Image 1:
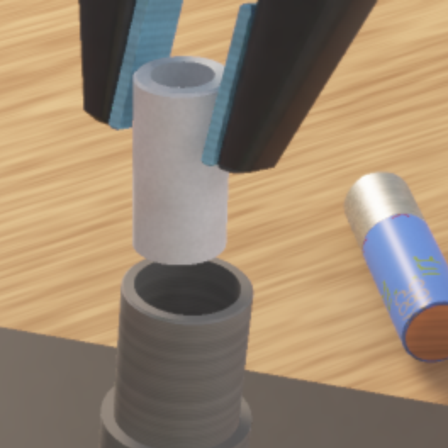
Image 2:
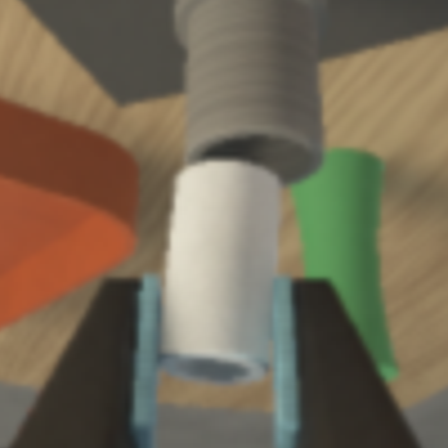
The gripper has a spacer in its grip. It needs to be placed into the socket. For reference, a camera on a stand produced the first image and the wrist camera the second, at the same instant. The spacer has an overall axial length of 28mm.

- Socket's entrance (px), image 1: [187, 285]
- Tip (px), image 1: [179, 242]
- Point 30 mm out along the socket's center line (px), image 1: [202, 110]
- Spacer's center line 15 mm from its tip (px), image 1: [180, 153]
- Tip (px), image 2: [228, 185]
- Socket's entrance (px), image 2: [255, 162]
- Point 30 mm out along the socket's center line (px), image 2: [258, 358]
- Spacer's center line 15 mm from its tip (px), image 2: [220, 282]
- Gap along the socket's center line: 5.1 mm
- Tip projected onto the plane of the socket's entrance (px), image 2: [228, 154]
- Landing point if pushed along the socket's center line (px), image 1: [176, 270]
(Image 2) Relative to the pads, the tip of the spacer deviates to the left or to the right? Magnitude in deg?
Right, 4°
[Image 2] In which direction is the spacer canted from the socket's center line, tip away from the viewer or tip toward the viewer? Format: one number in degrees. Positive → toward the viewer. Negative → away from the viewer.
-1
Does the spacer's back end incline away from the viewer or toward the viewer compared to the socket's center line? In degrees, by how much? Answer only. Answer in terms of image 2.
Toward, 1°
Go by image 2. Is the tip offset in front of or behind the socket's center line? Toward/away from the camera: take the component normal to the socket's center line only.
In front
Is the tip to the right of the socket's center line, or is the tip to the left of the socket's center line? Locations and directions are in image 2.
Left
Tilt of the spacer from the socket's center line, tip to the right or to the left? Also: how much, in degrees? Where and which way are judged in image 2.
Right, 4°
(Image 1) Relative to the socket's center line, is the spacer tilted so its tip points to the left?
No
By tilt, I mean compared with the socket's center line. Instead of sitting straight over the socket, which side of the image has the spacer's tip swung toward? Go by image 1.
Right
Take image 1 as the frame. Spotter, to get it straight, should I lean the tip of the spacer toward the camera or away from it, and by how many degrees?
Away from the camera, 3°
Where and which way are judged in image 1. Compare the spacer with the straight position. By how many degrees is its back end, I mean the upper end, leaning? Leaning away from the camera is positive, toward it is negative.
+3°
